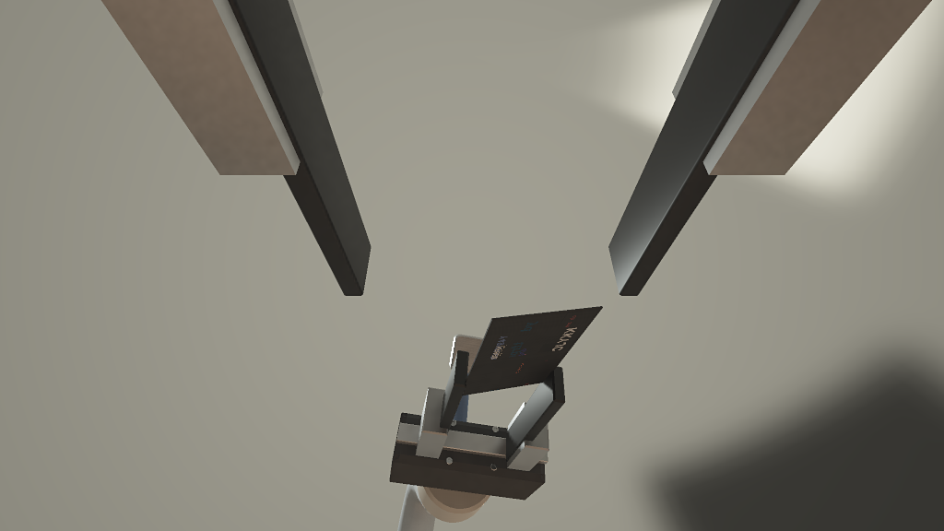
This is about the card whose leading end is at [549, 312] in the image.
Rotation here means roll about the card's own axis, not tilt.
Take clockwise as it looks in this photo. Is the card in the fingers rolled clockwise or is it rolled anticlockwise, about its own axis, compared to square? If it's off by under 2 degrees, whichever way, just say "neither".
anticlockwise
